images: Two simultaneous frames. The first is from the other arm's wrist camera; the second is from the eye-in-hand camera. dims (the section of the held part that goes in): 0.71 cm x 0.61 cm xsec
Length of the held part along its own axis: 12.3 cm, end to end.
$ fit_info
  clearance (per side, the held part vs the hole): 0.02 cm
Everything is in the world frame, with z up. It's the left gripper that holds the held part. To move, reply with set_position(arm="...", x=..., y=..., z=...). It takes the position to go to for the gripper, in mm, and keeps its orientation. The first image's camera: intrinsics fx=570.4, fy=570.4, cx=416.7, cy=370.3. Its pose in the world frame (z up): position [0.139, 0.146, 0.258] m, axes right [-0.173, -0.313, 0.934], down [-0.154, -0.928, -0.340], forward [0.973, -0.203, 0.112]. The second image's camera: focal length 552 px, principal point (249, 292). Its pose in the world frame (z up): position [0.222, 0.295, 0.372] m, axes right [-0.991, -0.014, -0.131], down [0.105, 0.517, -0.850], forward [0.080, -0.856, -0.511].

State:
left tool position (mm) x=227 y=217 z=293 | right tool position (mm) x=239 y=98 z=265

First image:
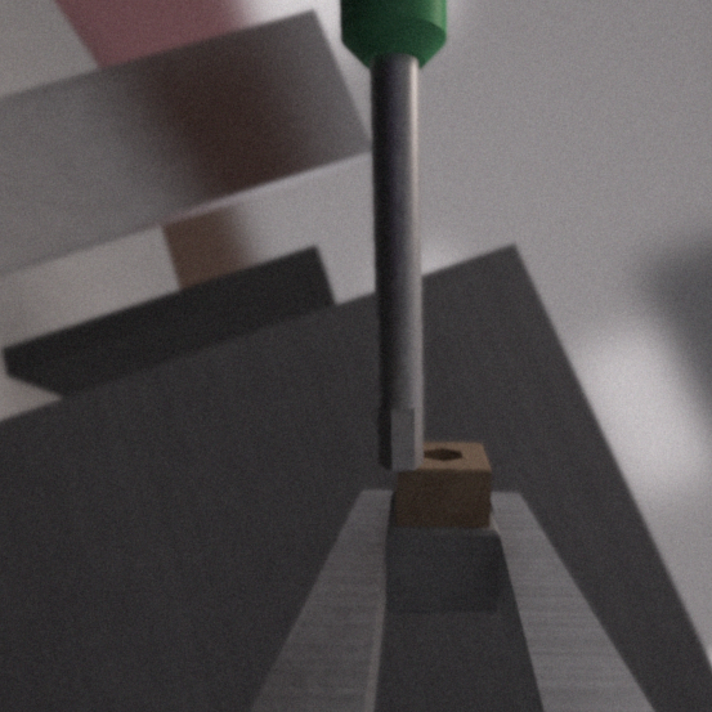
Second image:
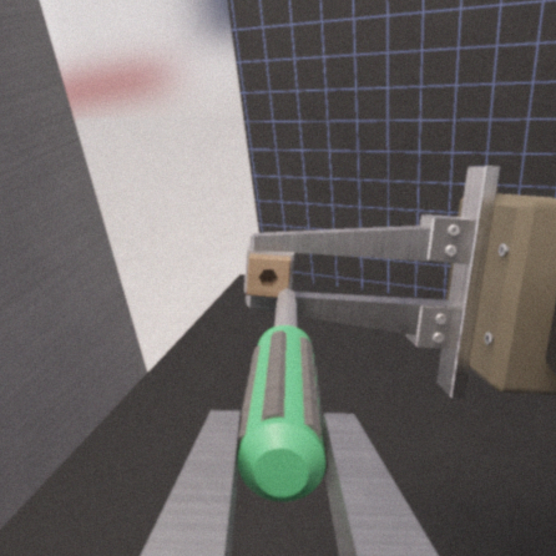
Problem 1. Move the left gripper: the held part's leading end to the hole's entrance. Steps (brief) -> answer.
Now at x=227 y=217 z=293
Move by x=6 y=-3 z=8
x: 227 + 6 = 233
y: 217 - 3 = 214
z: 293 + 8 = 301
Answer: set_position(arm="left", x=233, y=214, z=301)
